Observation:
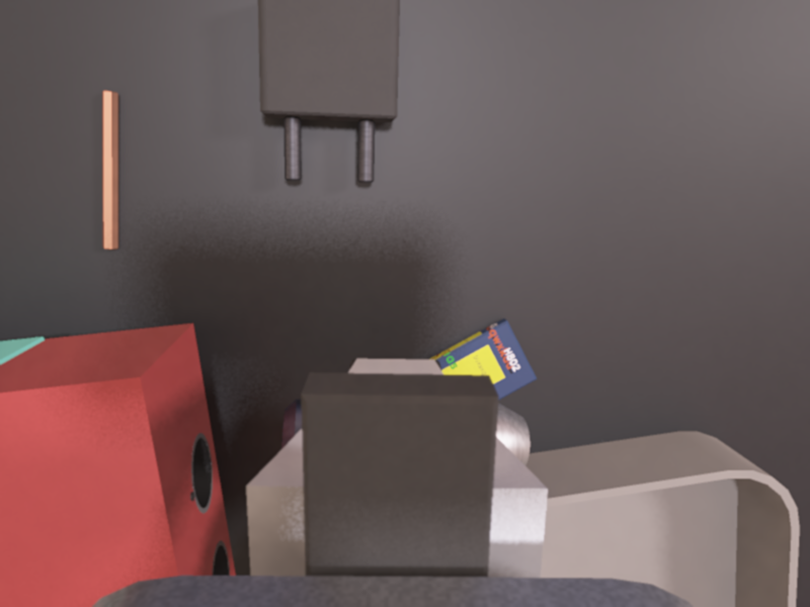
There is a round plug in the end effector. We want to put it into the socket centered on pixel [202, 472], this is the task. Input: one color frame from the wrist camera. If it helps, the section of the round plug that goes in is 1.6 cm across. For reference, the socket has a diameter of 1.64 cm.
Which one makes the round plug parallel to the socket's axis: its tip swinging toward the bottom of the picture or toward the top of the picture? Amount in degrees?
Down, 9°
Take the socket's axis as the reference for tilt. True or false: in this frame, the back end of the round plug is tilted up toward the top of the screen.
False
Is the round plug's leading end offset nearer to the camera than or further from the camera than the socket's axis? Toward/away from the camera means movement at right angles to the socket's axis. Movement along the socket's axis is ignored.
Nearer
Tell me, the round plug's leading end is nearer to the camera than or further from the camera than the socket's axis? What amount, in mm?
Nearer, 12.9 mm
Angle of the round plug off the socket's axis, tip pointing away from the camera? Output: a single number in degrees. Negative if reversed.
-8
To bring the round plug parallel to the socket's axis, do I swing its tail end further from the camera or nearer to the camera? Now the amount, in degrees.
Nearer, 8°
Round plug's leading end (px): (282, 434)
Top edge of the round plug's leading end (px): (284, 409)
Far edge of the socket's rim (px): (211, 470)
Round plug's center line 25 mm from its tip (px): (392, 438)
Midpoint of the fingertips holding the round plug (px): (394, 427)
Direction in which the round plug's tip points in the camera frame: [-0.98, -0.08, -0.19]
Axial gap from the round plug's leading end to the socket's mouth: 21.2 mm
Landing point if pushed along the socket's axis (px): (185, 446)
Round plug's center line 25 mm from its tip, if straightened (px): (393, 420)
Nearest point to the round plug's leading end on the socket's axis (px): (292, 460)
